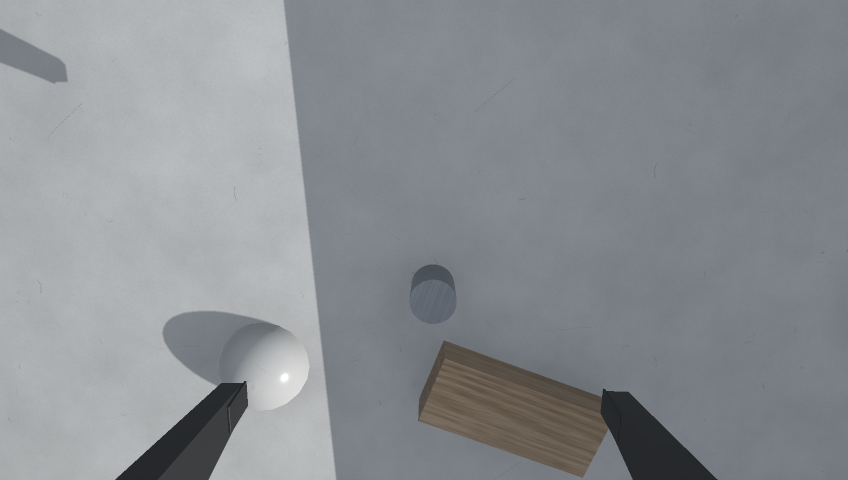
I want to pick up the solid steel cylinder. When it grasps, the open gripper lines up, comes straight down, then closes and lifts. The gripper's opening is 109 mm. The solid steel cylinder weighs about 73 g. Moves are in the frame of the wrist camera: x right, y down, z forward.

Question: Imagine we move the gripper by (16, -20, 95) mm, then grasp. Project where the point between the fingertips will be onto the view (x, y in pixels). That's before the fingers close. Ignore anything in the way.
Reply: (457, 299)

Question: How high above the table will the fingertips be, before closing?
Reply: 16 mm

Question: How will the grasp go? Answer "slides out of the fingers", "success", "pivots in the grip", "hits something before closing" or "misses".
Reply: success

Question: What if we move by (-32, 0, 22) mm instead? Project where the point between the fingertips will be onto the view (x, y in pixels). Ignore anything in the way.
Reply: (331, 378)

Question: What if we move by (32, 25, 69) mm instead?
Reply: (498, 407)
